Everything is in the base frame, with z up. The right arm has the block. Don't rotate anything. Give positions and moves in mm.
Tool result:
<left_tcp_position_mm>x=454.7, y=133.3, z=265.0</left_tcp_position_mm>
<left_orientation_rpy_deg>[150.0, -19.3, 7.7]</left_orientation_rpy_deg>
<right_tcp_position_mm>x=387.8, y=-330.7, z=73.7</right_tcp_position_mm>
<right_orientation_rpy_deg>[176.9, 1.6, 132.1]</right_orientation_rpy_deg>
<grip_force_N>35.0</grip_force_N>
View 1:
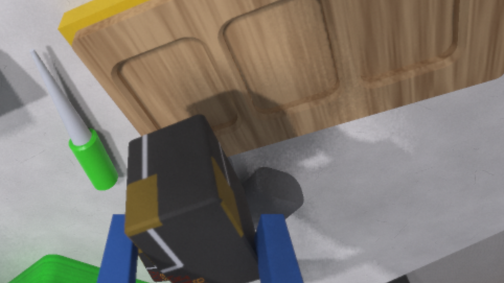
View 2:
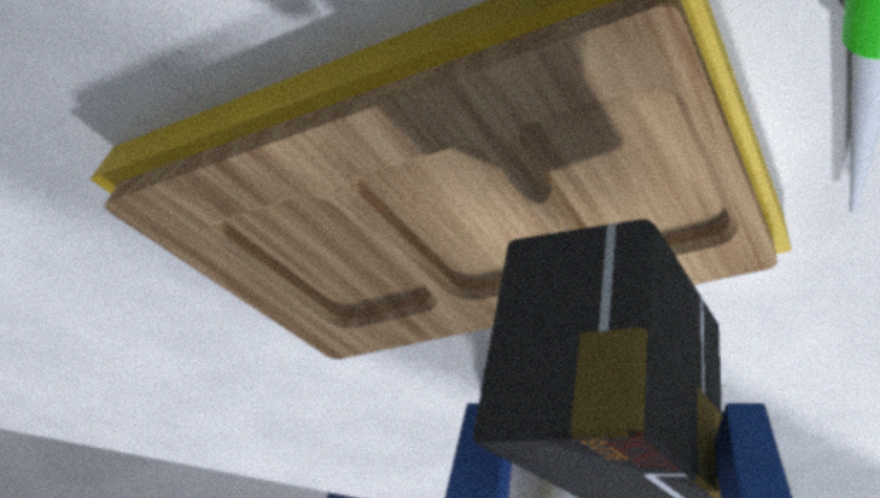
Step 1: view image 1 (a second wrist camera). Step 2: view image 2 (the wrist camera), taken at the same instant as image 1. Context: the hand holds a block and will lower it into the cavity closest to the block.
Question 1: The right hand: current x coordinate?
387.8 mm

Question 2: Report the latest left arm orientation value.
[150.0, -19.3, 7.7]
